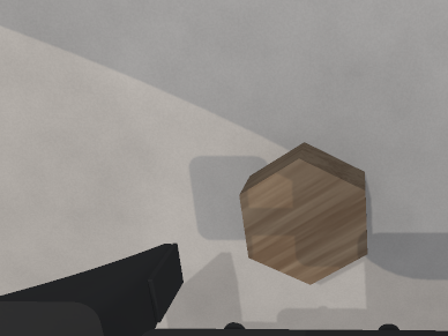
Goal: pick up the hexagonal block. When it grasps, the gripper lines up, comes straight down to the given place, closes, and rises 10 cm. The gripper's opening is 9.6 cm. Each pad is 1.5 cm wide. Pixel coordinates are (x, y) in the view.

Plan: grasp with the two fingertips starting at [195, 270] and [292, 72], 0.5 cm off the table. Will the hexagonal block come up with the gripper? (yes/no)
no
